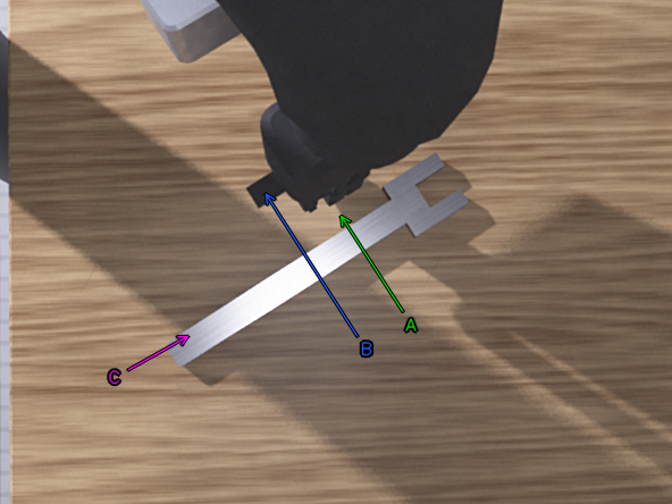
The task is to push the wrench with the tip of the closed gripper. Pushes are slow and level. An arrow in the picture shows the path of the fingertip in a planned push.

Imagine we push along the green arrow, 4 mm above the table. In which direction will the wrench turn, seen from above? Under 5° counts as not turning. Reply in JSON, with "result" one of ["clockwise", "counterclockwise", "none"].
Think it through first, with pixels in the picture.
The push goes from [402, 311] to [341, 216].
In the picture, it goes mostly up.
The center of mass is at [325, 258].
The push's line passes right of the center of mass.
Pushing up, right of the center of mass, turns it counterclockwise.
Answer: {"result": "counterclockwise"}
